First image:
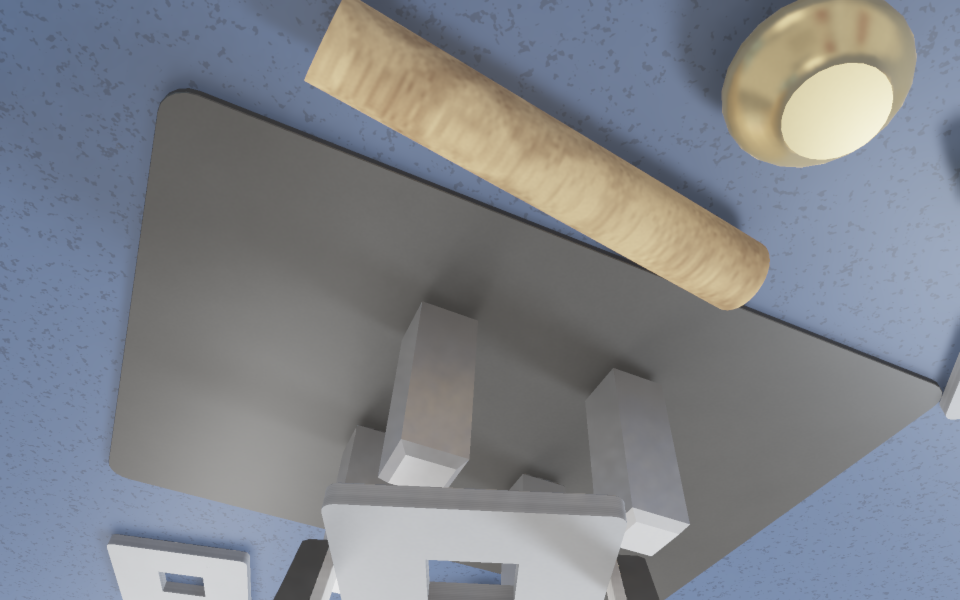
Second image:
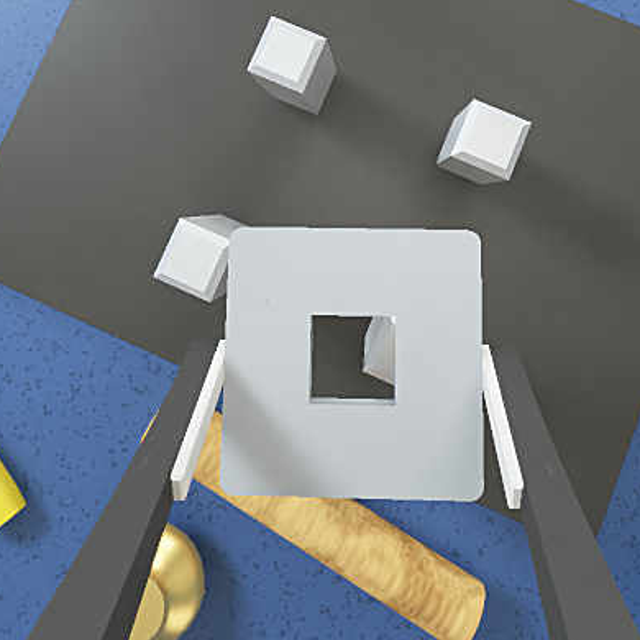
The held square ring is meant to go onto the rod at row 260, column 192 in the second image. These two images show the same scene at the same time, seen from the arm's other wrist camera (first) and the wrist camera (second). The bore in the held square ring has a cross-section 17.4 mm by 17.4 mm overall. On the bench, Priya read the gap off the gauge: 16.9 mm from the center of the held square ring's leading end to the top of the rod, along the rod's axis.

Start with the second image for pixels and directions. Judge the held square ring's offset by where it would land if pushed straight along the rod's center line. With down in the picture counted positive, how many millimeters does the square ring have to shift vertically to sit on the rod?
-17.8 mm
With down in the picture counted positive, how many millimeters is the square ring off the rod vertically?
17.8 mm
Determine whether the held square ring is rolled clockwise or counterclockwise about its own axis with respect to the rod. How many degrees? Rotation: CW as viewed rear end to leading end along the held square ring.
Counterclockwise, 22°
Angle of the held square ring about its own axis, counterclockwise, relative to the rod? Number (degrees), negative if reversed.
22
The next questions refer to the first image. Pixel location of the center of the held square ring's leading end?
(472, 562)
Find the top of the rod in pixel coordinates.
(644, 539)
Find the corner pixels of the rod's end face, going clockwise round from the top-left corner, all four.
(610, 544), (636, 521), (679, 534), (651, 556)
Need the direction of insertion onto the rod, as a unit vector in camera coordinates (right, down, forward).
[0.04, -0.66, 0.75]
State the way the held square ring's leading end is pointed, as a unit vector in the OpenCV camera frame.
[0.04, -0.67, 0.75]
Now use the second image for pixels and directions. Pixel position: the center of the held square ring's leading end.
(353, 355)
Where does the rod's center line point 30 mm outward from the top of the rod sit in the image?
(150, 274)
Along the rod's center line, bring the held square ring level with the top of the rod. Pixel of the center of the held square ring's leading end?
(355, 338)
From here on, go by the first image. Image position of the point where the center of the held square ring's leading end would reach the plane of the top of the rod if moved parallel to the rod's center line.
(476, 488)
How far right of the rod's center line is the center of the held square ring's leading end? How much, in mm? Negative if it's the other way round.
-36.8
